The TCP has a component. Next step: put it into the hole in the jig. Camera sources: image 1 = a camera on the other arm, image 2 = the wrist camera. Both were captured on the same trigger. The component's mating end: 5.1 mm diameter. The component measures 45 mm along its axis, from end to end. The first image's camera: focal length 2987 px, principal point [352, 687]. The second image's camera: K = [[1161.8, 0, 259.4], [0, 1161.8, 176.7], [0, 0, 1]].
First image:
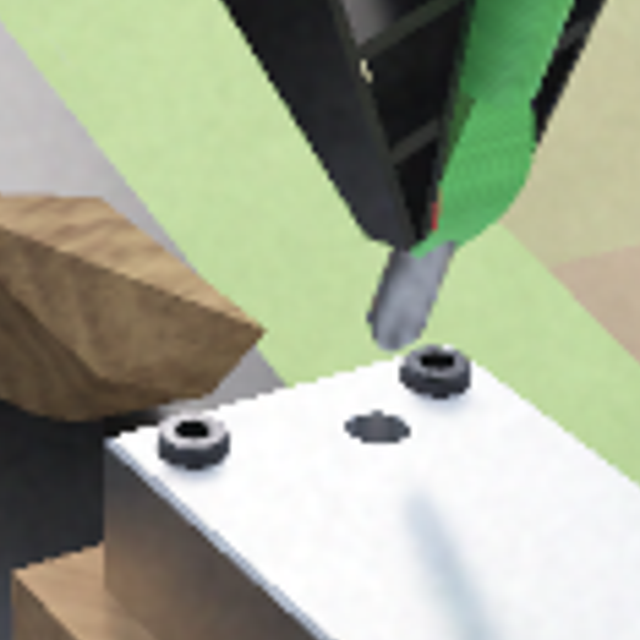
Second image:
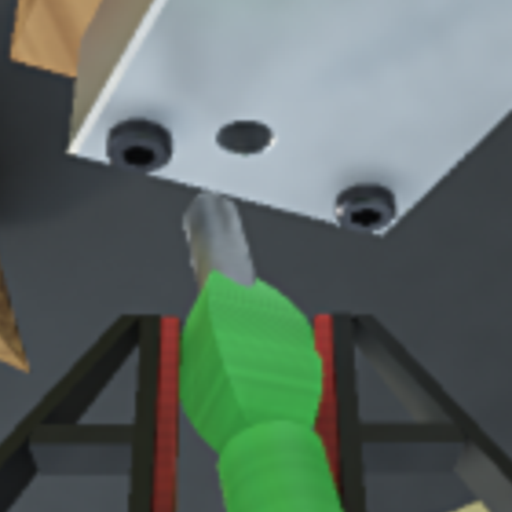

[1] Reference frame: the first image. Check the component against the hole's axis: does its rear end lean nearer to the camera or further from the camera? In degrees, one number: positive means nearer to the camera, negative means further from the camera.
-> 18.3
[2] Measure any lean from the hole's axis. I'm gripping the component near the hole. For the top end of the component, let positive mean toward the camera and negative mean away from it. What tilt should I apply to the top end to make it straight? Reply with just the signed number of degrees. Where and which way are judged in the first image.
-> -18.3
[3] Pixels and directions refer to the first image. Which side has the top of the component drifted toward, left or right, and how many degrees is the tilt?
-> Right, 12.0°
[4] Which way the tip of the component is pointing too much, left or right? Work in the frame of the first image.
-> It points too much to the left.
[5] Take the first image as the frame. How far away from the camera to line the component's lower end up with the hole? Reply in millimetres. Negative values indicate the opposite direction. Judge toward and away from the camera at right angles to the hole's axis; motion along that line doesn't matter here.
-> -3.9
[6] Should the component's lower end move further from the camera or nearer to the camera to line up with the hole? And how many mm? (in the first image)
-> 3.9 mm nearer
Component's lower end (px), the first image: [388, 340]
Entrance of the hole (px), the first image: [378, 428]
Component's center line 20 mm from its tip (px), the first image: [450, 178]
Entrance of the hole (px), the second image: [245, 138]
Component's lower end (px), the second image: [207, 203]
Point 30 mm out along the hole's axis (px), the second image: [246, 428]
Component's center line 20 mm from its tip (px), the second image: [242, 346]
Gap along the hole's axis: 6.5 mm
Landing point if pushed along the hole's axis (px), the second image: [208, 148]
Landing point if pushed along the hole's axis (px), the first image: [384, 405]
